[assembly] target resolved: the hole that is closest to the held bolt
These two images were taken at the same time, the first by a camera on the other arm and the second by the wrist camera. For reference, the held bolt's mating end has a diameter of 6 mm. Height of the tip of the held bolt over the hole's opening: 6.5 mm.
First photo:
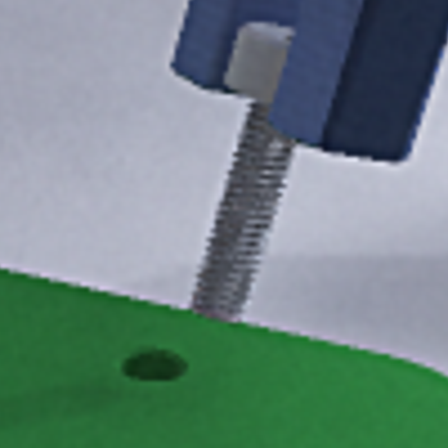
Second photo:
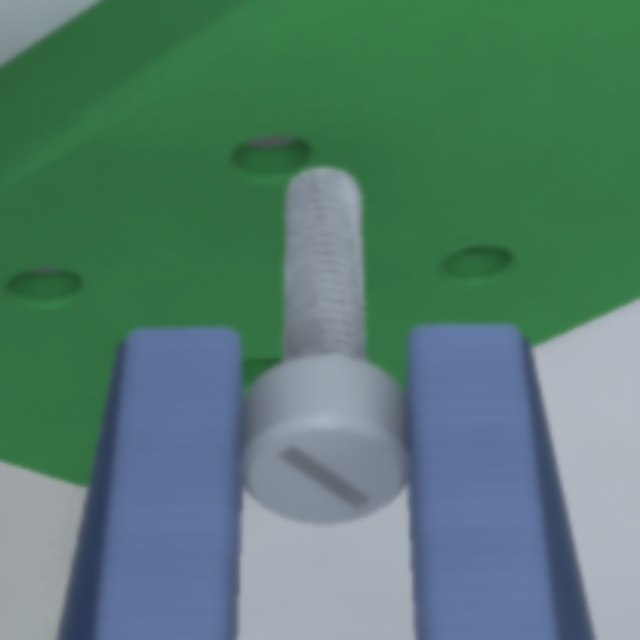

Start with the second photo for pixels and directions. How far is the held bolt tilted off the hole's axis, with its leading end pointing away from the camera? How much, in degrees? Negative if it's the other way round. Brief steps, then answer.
If it were straight, the held bolt would be seen about 58° from end-on
It's seen about 43° from end-on
Its rear end leans 58 - 43 = 15° toward the camera, so its leading end points away from the camera
Answer: 15
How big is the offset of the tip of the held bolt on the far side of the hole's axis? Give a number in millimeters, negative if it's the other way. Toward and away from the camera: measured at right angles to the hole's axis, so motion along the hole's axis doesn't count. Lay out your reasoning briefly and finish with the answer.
The second photo: leading end at (323, 193), hole at (272, 160)
The first photo: leading end at (215, 314), hole at (151, 364)
Let g be the gap along the axis, d the offset away from the second photo's camera, and s the offset to the right in the second photo
s ≈ 3.8 mm
In the second photo it looks 2.9 mm out along the axis: 0.84 g + 0.54 d - 0.01 s = 2.9
In the first photo it looks 5.9 mm across the axis (right is positive): -0.85 d + 0.53 s = 5.9
Solving: g = 6.4 mm, d = -4.6 mm
Answer: -4.6
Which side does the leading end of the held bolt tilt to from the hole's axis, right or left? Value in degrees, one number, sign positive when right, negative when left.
4
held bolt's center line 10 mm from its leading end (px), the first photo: (244, 217)
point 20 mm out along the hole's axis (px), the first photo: (168, 179)
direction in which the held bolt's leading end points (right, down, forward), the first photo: [-0.23, 0.88, 0.41]
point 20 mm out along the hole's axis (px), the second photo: (291, 380)
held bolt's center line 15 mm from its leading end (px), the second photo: (324, 335)
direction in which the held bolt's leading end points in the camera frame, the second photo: [-0.03, -0.61, 0.79]
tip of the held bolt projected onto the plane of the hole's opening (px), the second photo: (316, 125)
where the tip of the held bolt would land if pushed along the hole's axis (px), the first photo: (209, 372)
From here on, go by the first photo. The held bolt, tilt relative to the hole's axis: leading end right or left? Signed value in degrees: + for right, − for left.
-11
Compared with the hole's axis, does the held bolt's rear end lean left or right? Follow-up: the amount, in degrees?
11° right
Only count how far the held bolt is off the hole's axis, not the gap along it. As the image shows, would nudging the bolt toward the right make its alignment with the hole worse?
Yes
